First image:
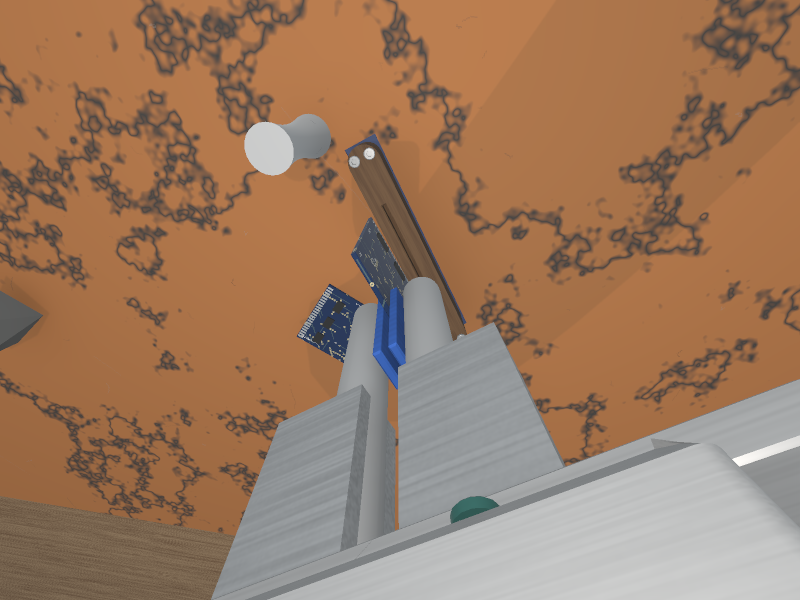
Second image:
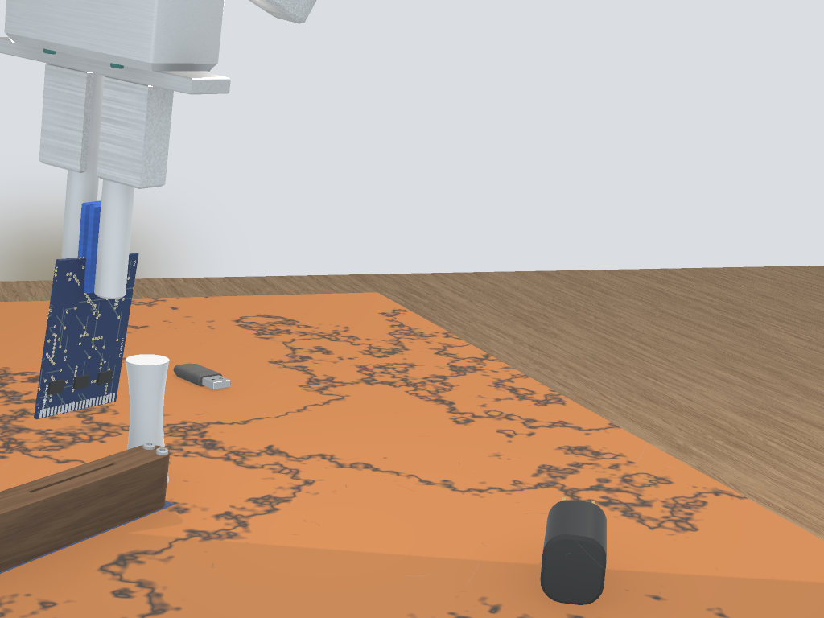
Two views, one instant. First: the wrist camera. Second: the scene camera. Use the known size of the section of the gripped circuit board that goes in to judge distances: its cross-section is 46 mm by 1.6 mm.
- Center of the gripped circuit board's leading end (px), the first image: (395, 262)
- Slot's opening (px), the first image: (404, 246)
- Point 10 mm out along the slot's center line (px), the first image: (404, 252)
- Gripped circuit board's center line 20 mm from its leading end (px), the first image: (395, 275)
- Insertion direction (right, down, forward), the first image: [0.00, -0.41, 0.91]
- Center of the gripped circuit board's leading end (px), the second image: (76, 409)
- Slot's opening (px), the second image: (73, 476)
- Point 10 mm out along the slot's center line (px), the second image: (74, 454)
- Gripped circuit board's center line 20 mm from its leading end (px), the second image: (83, 363)
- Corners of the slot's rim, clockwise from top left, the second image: (28, 490), (112, 462), (115, 463), (31, 491)
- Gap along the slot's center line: 27.8 mm
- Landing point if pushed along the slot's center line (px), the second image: (71, 472)
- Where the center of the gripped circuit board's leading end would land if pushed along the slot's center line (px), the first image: (396, 245)

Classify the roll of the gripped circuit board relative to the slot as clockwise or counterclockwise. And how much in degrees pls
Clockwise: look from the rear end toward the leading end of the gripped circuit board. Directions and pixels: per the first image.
3 degrees counterclockwise

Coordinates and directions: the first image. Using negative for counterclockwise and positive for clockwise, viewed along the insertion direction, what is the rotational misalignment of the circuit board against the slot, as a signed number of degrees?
-3°

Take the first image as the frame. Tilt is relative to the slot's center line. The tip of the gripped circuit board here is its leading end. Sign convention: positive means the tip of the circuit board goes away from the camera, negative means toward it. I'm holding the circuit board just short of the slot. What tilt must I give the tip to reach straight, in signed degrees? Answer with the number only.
-4

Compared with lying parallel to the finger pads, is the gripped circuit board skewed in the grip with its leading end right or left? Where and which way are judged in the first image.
Left

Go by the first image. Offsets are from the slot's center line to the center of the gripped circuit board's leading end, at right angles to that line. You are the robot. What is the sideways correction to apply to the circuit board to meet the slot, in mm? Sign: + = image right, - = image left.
+4.4 mm

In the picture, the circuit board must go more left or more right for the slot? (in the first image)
More right

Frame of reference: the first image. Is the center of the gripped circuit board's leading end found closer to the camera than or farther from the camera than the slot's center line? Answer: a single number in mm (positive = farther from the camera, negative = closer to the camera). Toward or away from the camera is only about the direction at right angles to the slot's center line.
-0.7

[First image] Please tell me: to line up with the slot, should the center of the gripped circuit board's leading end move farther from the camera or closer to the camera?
Farther

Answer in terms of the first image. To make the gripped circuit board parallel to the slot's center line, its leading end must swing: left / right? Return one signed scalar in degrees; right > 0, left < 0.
0
